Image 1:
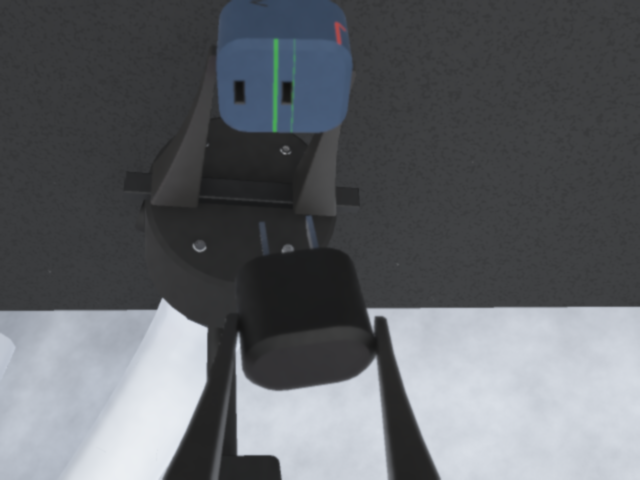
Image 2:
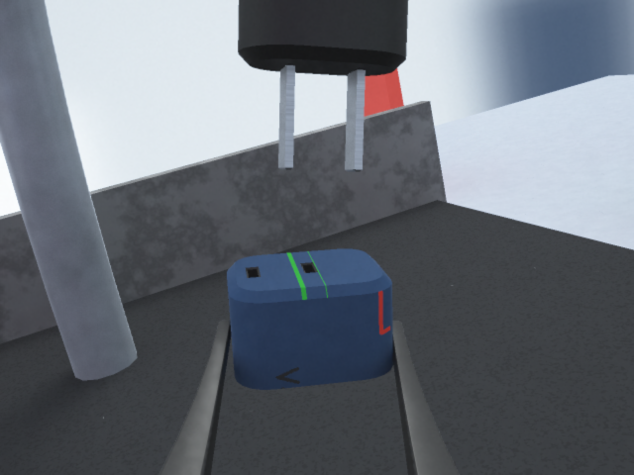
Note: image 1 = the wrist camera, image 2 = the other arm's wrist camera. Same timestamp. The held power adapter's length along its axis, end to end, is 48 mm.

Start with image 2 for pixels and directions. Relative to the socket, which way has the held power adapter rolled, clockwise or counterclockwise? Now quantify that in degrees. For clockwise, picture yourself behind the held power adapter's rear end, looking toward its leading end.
Counterclockwise, 5.0°

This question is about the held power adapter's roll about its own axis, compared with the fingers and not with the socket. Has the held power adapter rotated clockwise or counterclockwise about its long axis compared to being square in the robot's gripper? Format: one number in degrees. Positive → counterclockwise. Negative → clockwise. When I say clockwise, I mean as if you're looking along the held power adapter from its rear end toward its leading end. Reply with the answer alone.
4.0

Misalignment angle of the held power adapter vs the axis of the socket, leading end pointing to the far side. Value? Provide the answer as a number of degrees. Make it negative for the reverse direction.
-9.4

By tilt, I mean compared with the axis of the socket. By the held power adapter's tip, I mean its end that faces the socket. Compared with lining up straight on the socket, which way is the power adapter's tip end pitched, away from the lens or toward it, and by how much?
Toward the lens, 9.4°

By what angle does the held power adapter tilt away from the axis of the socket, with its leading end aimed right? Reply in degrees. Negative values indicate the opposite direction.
-4.0

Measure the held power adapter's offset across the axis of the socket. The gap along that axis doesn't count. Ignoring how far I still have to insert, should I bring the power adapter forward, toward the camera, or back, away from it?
I should bring it back.

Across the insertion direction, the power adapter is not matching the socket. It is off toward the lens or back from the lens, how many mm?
Toward the lens, 24.0 mm.
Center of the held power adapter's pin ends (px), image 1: [285, 226]
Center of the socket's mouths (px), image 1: [263, 92]
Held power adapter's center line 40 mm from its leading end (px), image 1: [306, 338]
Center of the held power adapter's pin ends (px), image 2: [319, 170]
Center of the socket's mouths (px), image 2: [281, 269]
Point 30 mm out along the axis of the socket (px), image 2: [273, 136]
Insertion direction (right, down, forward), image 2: [0.04, 0.97, 0.25]
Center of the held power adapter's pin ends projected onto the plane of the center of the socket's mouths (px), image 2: [324, 305]
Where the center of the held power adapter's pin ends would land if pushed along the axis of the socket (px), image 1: [283, 161]

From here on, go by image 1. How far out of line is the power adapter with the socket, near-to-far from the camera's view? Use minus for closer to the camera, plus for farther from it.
+25.0 mm

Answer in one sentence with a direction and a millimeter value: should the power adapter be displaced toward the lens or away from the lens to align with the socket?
It should be displaced 25.0 mm toward the lens.
